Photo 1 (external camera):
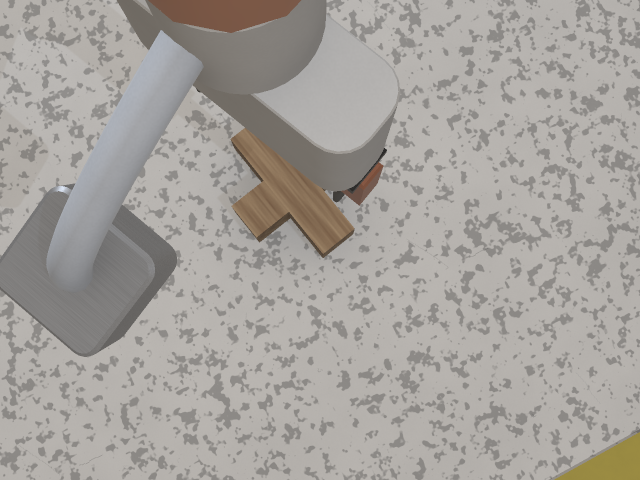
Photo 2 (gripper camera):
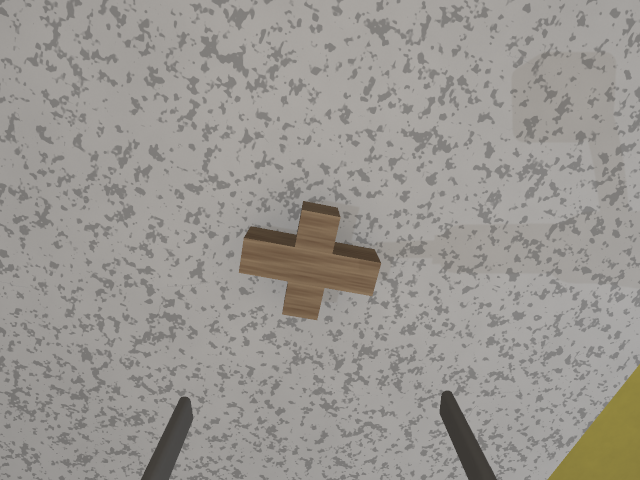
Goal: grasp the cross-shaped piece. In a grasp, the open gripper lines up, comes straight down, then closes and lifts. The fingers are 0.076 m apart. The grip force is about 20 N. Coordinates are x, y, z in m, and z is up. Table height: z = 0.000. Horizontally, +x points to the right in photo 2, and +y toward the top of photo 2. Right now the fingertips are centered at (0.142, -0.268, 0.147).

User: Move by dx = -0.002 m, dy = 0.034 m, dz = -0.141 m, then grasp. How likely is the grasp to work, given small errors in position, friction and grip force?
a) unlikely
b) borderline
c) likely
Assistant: b
